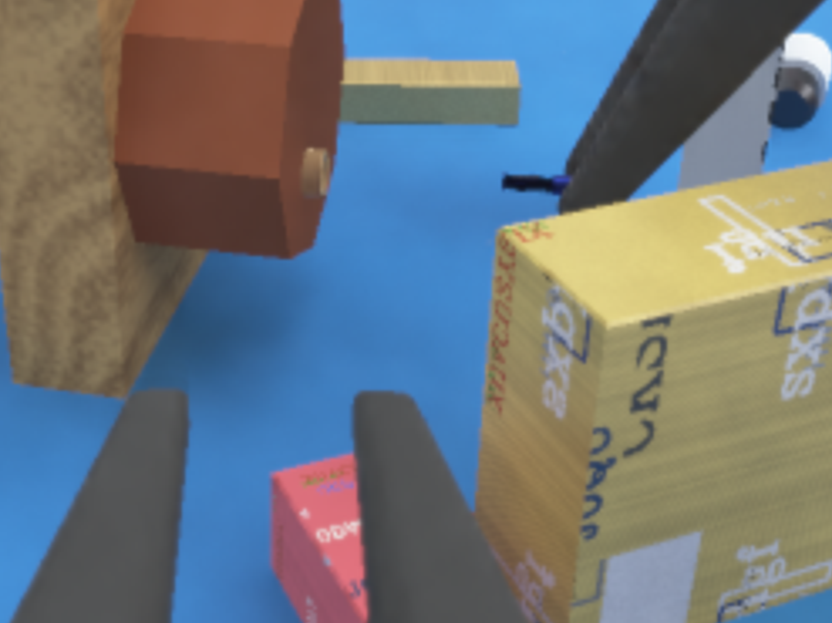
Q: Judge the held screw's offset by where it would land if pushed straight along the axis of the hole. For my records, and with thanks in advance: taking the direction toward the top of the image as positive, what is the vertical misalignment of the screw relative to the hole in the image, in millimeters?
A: +2.0 mm
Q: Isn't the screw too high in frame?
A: Yes
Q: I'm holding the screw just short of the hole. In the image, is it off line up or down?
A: up
